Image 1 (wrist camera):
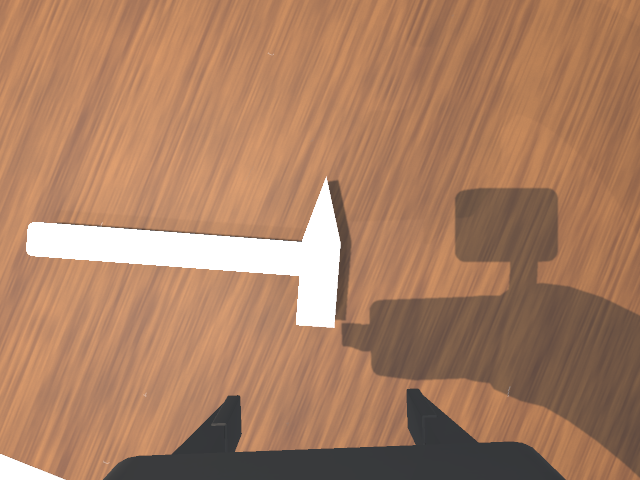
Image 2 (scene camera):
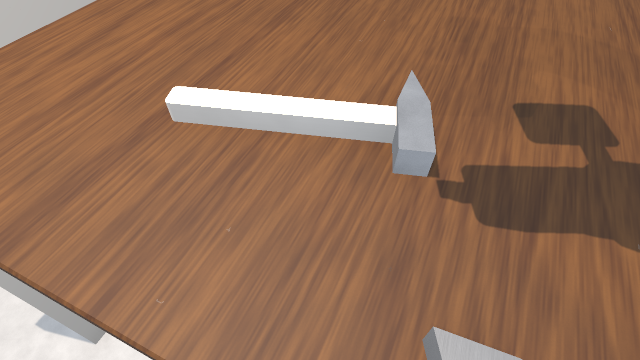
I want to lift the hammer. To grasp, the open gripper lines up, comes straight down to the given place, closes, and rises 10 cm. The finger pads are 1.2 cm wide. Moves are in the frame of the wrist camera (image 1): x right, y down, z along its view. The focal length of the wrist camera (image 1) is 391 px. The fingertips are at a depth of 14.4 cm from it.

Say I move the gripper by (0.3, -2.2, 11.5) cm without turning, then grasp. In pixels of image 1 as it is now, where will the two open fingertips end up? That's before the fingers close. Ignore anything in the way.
(280, 304) and (372, 301)

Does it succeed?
Yes

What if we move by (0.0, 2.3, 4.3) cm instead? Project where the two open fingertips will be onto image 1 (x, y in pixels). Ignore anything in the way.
(259, 423) and (386, 418)

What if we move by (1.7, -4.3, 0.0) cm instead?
(287, 297) and (452, 291)

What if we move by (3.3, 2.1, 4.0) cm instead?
(328, 420) and (458, 415)

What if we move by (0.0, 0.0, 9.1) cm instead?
(271, 347) and (373, 343)

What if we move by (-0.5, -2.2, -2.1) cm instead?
(213, 375) and (407, 368)

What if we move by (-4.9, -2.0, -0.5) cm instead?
(100, 366) and (272, 360)

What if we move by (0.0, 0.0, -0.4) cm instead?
(238, 420) and (409, 413)

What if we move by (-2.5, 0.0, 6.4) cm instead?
(217, 360) and (332, 356)
